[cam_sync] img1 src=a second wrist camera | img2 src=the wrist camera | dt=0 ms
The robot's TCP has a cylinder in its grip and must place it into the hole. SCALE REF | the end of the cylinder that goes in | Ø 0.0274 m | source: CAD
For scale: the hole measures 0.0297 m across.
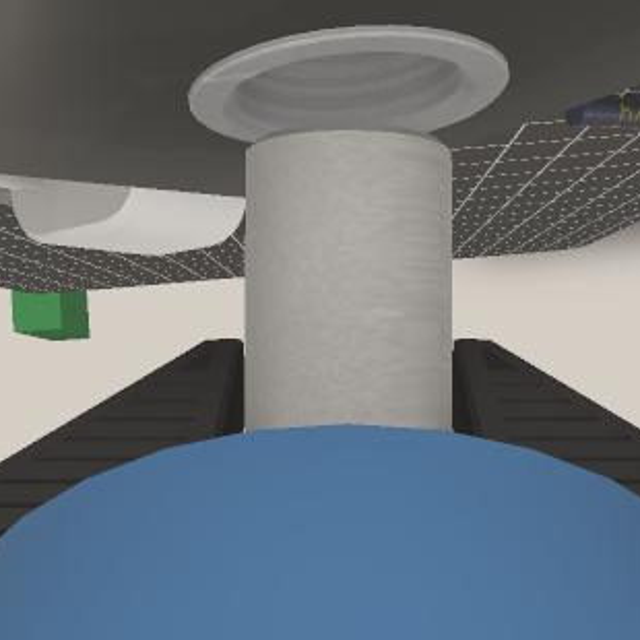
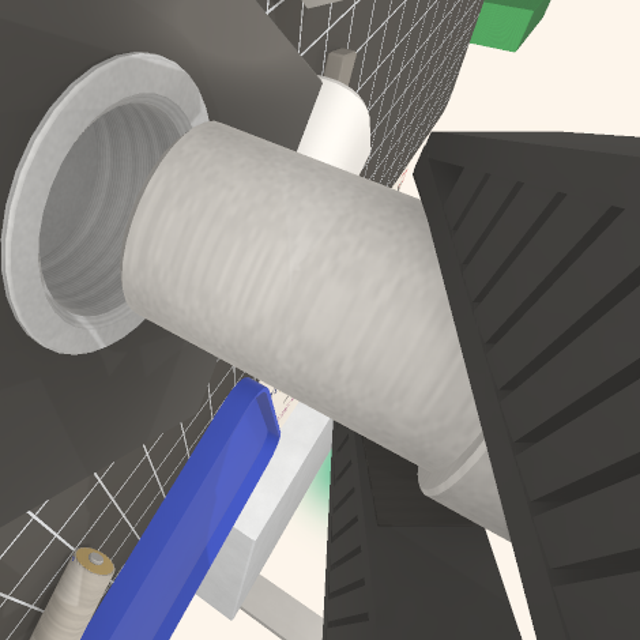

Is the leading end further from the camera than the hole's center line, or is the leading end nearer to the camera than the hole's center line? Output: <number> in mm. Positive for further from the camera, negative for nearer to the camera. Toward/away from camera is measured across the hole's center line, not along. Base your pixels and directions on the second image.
3

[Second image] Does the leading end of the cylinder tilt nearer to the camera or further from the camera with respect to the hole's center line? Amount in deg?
nearer, 5 deg

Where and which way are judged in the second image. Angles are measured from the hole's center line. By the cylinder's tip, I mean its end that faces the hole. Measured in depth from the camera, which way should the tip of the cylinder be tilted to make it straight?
Away from the camera

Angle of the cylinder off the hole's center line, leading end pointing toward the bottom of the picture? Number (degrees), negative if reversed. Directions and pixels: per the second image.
-2

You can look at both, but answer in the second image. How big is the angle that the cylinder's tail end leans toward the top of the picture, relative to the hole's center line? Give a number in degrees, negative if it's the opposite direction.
-2

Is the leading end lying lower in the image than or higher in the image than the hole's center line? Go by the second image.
higher

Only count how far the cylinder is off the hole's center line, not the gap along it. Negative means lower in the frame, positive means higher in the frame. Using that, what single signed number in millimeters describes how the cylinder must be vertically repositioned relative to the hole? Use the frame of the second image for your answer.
-2 mm
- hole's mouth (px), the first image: [349, 102]
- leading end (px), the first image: [348, 147]
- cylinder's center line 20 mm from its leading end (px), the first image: [348, 297]
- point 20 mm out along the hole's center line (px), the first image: [362, 255]
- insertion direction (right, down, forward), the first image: [-0.09, -0.99, 0.06]
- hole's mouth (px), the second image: [131, 221]
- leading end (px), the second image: [176, 220]
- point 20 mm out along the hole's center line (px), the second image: [259, 278]
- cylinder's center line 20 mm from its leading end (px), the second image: [309, 282]
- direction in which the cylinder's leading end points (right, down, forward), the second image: [-0.85, -0.45, 0.29]
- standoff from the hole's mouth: 5 mm
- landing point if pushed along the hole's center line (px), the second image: [148, 208]
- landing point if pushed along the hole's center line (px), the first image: [345, 112]
